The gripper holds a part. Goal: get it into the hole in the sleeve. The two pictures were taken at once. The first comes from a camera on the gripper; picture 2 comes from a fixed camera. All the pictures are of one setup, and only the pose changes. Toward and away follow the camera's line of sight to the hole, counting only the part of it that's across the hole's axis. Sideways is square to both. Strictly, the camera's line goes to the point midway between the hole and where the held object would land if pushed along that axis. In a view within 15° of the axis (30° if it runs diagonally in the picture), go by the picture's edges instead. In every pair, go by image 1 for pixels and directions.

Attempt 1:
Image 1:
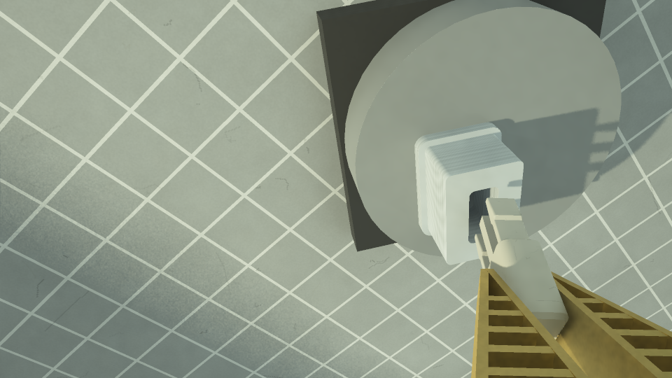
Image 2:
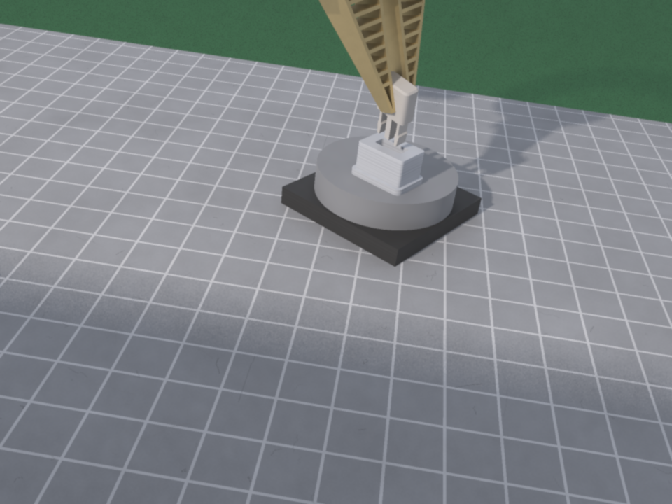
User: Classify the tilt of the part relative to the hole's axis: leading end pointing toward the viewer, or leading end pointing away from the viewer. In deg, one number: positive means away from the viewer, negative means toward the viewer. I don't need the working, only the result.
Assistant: -1

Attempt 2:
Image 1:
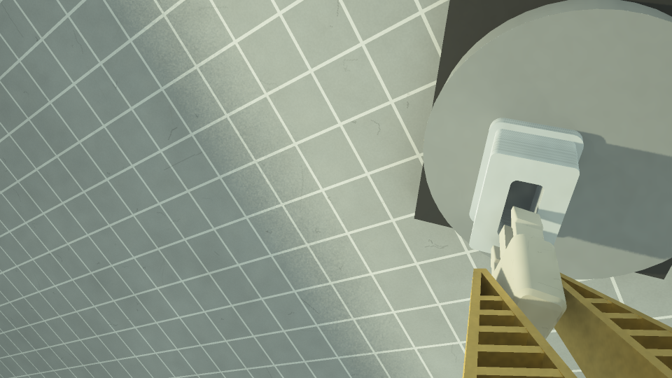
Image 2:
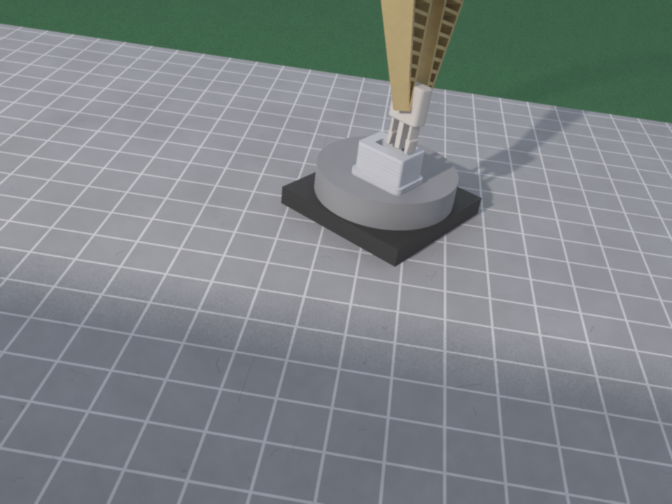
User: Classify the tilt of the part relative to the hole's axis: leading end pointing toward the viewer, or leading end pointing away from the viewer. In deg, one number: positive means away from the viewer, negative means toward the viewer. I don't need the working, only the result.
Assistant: 0

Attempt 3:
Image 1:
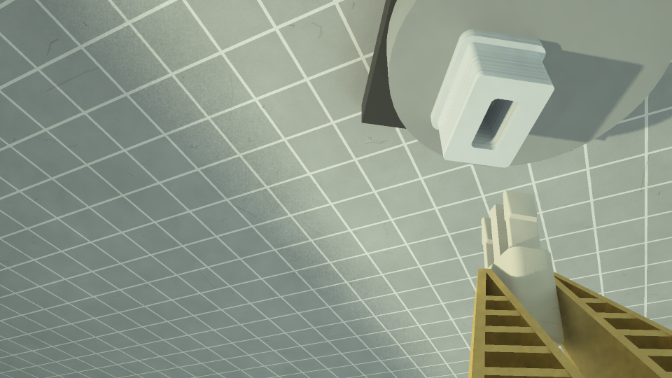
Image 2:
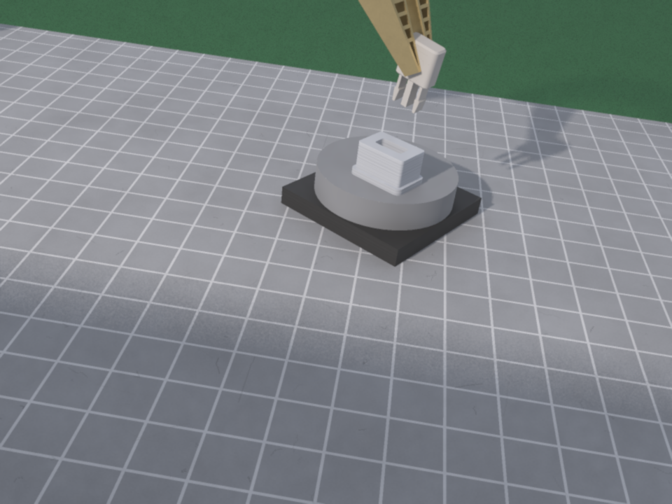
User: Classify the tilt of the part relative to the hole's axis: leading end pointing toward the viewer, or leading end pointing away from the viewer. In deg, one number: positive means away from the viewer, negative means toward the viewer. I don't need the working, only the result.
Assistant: -7

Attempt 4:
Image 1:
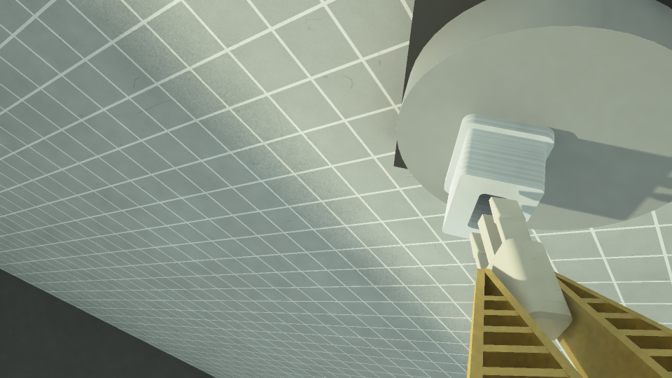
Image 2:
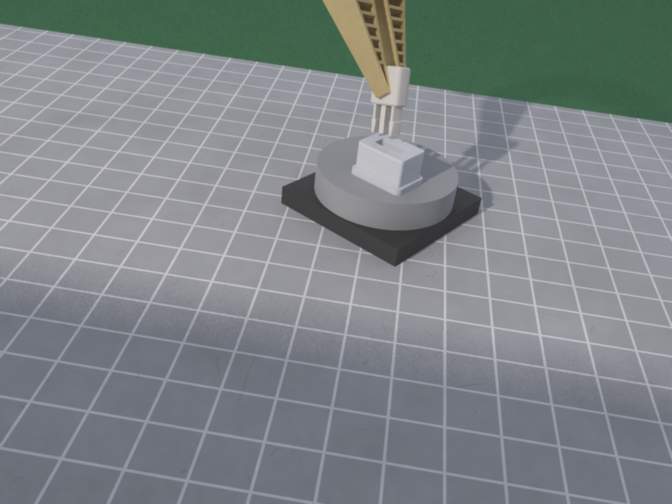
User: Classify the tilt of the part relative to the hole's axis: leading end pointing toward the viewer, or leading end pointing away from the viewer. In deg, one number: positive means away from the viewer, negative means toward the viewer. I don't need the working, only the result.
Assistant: +11

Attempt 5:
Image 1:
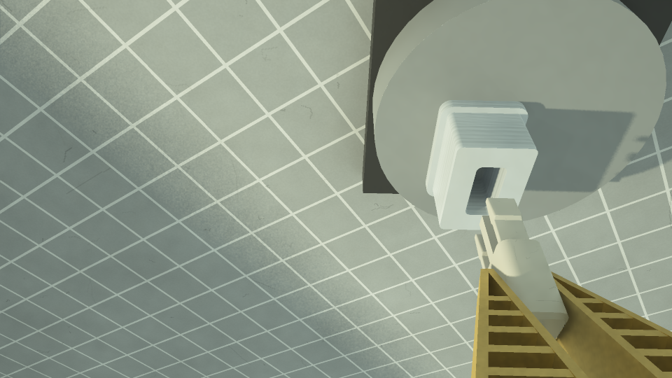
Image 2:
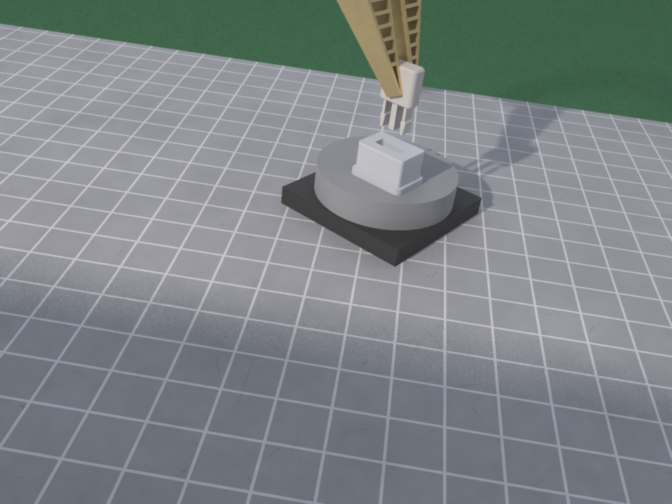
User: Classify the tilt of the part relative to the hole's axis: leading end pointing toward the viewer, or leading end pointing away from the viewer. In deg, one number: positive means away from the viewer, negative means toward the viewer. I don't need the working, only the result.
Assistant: 0
